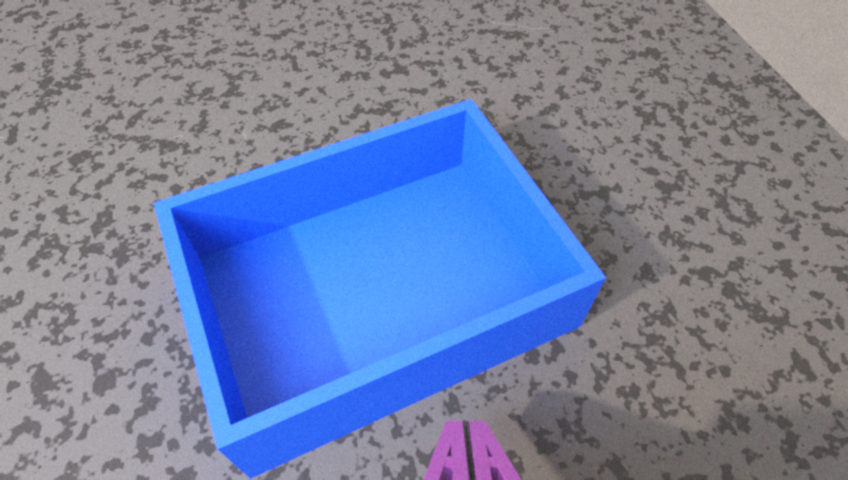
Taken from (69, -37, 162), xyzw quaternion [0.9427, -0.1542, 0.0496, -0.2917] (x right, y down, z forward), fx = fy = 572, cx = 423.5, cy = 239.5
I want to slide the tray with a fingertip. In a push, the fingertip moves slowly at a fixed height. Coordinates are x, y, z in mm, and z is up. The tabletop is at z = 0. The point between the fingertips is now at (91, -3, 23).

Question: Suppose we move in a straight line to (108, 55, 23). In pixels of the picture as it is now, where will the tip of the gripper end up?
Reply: (448, 229)

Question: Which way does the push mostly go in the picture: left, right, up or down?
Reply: up

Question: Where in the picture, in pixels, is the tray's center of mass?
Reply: (374, 274)

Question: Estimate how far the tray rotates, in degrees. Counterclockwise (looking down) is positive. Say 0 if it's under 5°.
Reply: 29
